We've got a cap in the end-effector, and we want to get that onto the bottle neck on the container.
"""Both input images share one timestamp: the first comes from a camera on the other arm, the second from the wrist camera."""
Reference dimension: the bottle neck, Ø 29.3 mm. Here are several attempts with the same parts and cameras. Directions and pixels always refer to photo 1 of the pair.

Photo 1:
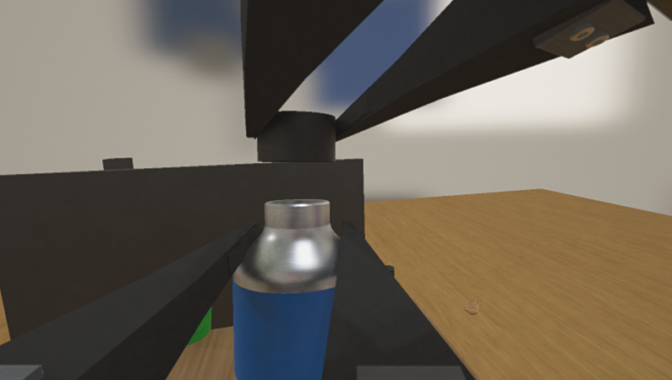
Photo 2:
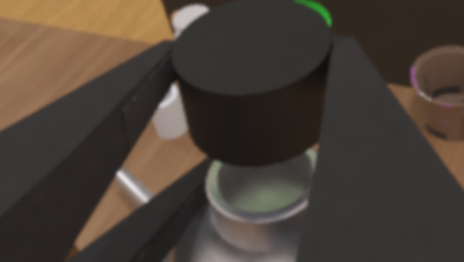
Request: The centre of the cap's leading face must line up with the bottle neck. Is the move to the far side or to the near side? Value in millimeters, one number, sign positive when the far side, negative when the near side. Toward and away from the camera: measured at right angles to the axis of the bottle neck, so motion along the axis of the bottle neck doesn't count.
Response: -2.1
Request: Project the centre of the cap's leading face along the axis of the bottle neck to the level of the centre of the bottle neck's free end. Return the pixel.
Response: [297, 201]
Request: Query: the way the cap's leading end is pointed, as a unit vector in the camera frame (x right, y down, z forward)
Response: [0.00, 1.00, 0.05]

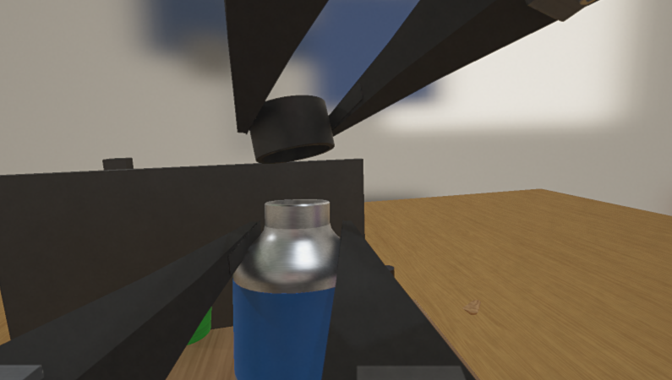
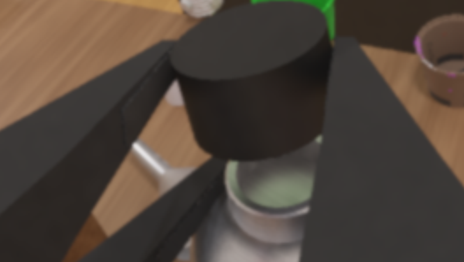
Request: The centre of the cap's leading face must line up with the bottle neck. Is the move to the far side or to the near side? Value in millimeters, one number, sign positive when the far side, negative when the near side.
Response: 2.5
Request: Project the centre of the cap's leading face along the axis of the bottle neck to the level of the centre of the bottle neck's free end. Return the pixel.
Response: [296, 202]
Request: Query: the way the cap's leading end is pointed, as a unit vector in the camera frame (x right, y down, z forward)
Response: [0.22, 0.97, -0.07]

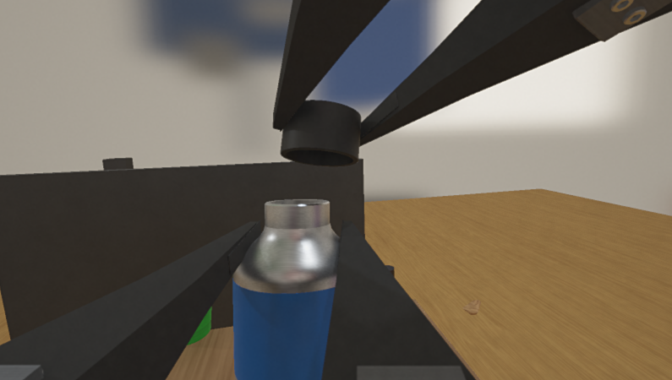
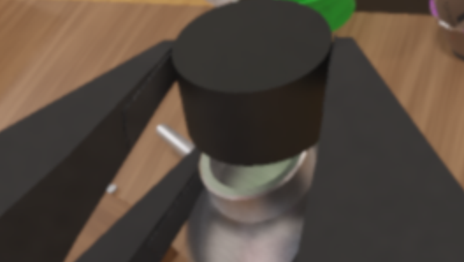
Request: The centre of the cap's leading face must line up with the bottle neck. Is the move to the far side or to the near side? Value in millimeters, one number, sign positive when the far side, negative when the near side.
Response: 1.5
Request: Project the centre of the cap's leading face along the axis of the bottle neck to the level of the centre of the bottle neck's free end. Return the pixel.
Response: [320, 201]
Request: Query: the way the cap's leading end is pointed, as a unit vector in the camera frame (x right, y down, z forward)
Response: [-0.07, 0.98, -0.16]

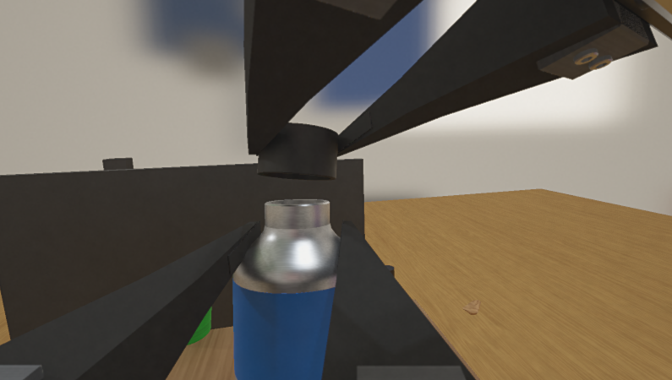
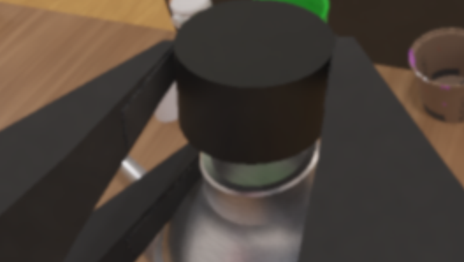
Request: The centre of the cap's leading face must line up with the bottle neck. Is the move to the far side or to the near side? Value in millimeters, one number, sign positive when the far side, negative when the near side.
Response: -0.1
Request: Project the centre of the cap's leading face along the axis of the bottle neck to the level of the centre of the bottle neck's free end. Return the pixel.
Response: [297, 201]
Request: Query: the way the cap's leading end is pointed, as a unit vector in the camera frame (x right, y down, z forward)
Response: [-0.05, 1.00, -0.08]

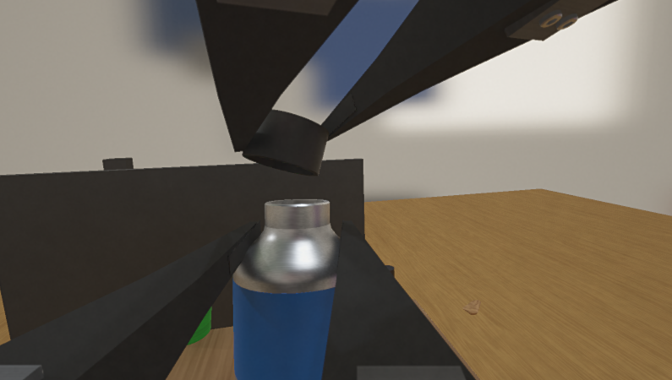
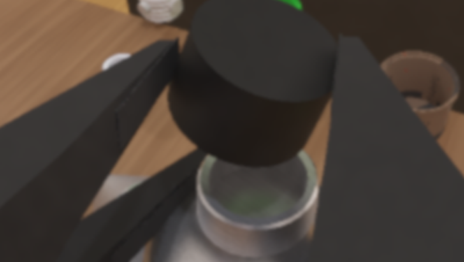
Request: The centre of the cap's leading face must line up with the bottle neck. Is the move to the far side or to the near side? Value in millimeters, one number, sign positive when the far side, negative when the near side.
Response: -3.2
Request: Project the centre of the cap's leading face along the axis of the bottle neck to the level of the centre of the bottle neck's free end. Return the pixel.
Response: [281, 201]
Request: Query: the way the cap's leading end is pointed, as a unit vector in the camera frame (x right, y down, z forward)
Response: [-0.23, 0.97, -0.13]
